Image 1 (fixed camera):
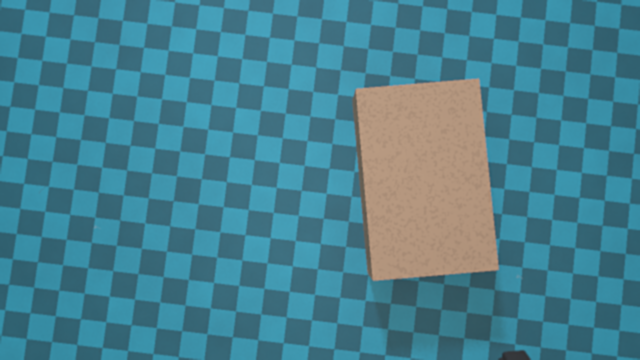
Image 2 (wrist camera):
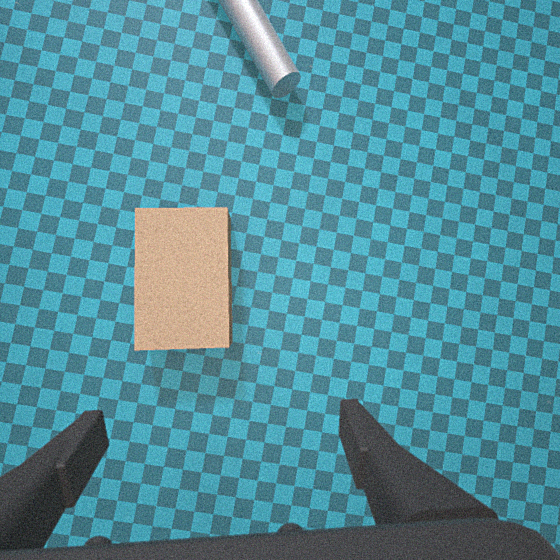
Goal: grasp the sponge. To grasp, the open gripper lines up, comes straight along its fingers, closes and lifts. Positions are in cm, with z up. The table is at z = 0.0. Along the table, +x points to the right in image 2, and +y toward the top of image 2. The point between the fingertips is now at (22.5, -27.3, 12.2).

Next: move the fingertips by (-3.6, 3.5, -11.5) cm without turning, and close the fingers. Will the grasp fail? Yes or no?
No
